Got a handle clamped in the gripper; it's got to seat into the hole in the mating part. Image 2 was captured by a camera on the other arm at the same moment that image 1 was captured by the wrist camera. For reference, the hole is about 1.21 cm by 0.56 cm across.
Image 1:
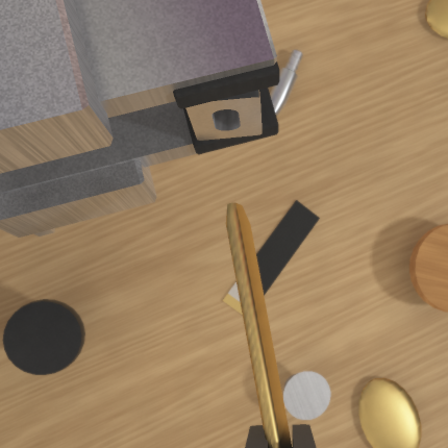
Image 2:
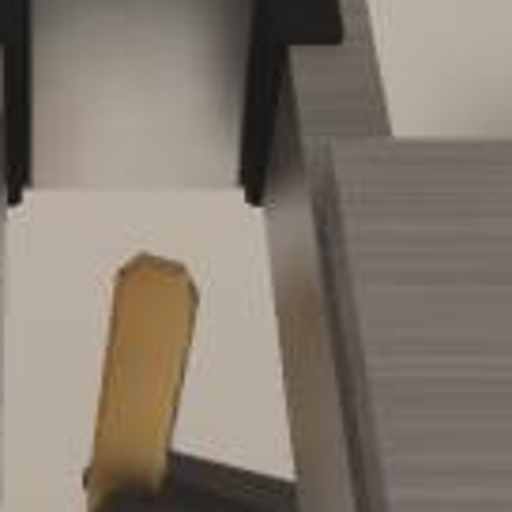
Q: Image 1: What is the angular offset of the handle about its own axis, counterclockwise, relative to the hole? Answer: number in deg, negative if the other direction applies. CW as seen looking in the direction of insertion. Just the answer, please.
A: 16
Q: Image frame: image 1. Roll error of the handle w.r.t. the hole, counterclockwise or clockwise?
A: counterclockwise
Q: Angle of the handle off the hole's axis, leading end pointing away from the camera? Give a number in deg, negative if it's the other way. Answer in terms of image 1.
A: -3
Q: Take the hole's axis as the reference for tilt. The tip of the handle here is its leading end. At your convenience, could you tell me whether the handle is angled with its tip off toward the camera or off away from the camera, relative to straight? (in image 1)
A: Toward
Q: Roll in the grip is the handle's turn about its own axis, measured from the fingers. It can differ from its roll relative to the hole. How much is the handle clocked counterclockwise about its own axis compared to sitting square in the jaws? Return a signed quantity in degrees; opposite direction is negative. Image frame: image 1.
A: 16
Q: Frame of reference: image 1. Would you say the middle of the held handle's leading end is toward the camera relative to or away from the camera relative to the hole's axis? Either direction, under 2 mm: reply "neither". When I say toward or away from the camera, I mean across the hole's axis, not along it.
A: toward
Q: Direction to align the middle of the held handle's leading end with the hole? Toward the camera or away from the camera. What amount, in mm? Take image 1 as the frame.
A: away, 3.9 mm
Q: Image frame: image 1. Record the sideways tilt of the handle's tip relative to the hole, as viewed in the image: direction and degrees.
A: Left, 5°
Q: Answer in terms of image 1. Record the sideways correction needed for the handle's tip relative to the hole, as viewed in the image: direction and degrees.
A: Right, 5°
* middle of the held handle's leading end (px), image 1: (234, 205)
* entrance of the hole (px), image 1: (226, 120)
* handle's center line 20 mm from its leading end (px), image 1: (252, 301)
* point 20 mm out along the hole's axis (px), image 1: (235, 210)
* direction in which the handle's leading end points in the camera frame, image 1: [-0.19, -0.98, 0.09]
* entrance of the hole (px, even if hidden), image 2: (130, 134)
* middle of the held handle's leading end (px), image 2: (161, 264)
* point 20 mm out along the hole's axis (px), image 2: (124, 266)
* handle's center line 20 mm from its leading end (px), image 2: (144, 368)
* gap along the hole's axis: 19.7 mm
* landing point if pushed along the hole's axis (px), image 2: (169, 134)
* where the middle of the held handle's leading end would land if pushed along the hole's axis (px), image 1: (225, 113)
